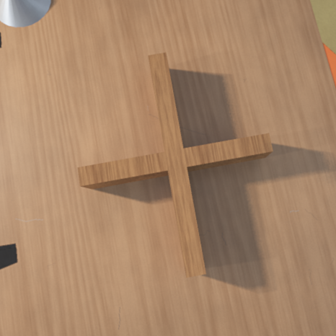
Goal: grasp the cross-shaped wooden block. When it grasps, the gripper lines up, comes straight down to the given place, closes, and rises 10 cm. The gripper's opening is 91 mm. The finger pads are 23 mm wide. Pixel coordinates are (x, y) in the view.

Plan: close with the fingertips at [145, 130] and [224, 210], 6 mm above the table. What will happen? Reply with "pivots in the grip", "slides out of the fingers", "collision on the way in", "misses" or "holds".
holds
